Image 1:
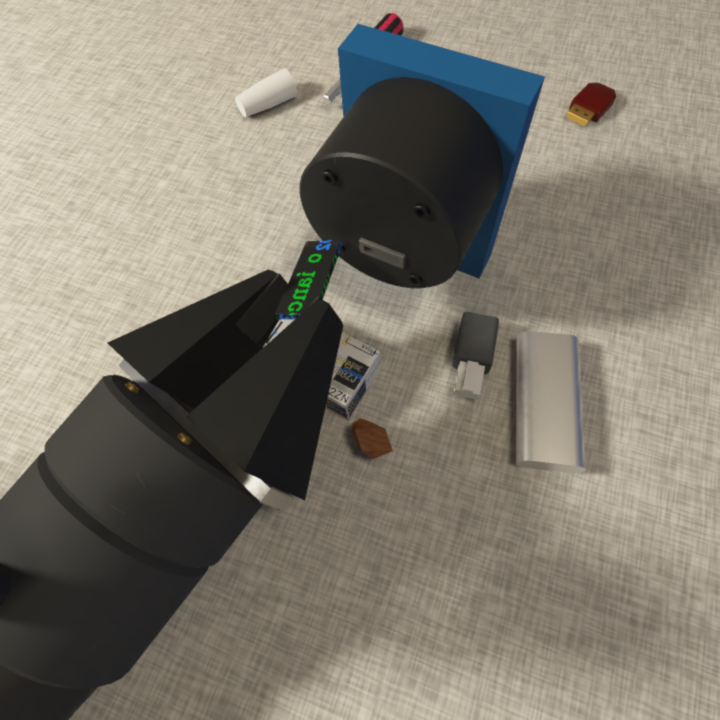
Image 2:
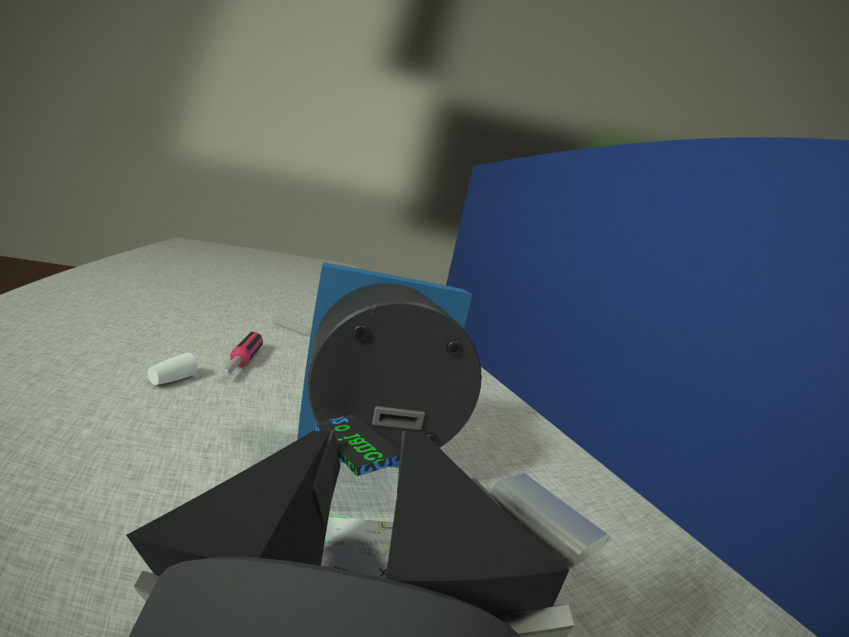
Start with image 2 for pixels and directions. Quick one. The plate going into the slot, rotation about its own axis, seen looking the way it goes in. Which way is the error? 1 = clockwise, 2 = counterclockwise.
2
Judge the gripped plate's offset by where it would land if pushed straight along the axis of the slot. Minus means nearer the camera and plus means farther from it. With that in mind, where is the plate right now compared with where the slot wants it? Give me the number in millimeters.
-5.1 mm
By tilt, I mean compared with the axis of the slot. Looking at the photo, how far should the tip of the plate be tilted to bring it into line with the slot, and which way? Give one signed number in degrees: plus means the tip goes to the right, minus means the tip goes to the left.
19°
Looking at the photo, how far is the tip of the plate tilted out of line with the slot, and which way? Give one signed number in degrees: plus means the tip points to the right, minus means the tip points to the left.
-19°
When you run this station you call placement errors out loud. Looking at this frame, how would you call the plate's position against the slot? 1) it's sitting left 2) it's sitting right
1
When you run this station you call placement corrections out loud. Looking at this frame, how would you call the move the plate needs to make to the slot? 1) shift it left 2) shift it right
2
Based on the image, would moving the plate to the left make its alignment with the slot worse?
Yes
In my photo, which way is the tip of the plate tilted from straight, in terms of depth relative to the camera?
Away from the camera
